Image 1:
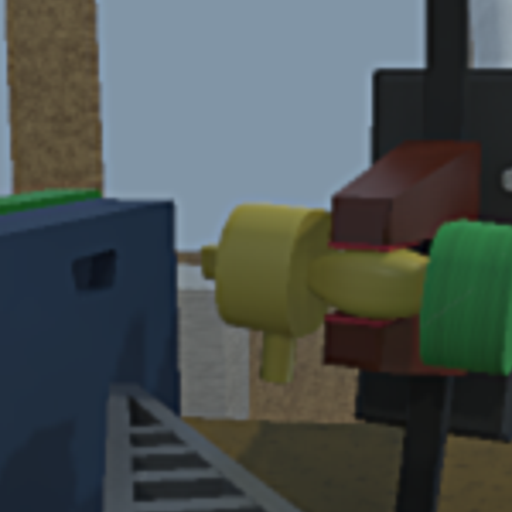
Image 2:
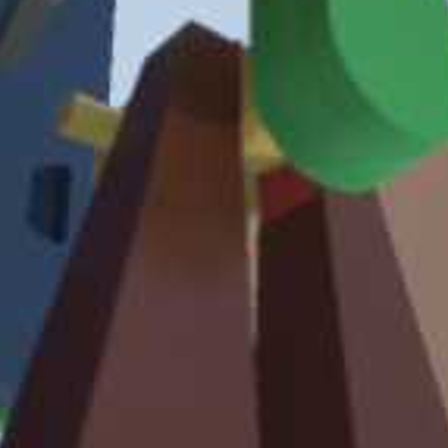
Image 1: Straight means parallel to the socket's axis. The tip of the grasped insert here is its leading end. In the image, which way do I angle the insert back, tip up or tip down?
Tip down

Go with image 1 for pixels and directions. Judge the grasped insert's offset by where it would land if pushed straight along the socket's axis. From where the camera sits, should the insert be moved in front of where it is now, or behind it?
in front

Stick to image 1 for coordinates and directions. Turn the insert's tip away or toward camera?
toward

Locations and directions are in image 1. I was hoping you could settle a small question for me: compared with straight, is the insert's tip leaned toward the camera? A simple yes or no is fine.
No

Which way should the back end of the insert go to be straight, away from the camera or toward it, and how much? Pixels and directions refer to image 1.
Away from the camera, 2 degrees.

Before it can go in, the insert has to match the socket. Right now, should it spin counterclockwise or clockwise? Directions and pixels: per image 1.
counterclockwise

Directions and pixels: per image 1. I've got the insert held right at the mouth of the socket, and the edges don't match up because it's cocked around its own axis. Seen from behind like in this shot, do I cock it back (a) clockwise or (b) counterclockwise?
b

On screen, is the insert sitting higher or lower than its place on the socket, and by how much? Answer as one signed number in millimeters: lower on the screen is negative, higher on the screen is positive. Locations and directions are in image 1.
+4 mm

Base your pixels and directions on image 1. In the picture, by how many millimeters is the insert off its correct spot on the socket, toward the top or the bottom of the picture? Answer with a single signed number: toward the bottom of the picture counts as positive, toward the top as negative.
-4 mm

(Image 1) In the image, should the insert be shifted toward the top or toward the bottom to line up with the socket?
Toward the bottom
